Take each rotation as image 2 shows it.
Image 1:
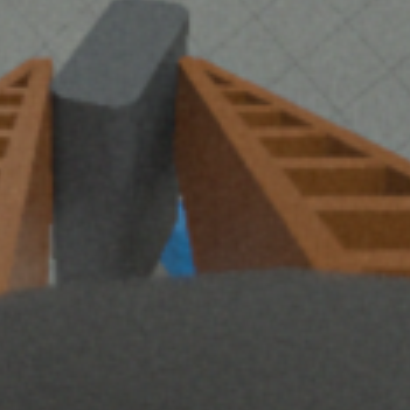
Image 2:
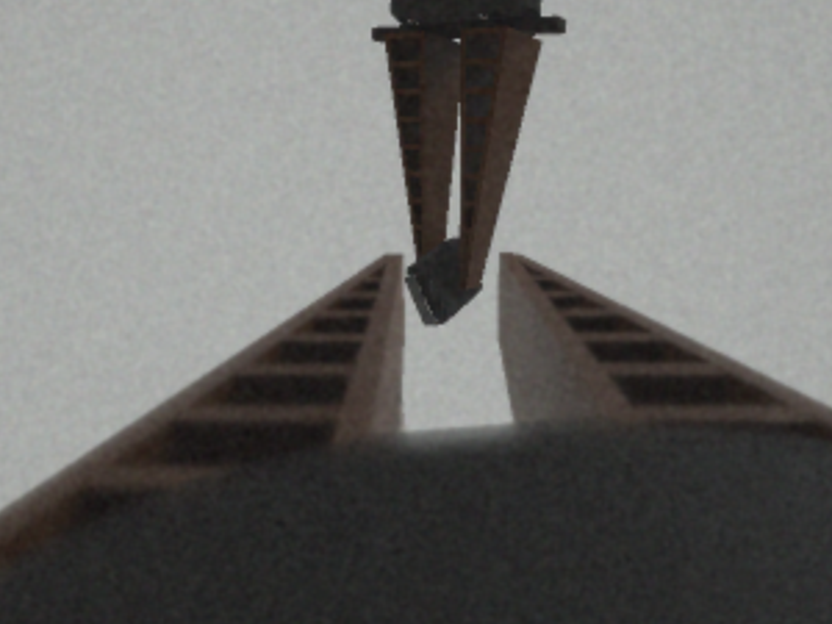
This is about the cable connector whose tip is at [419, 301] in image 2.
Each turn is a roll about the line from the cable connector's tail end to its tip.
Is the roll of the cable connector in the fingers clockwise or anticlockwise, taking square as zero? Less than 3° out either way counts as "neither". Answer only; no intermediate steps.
anticlockwise
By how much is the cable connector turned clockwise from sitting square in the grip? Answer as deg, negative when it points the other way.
-20.5
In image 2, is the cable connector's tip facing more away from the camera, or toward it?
toward
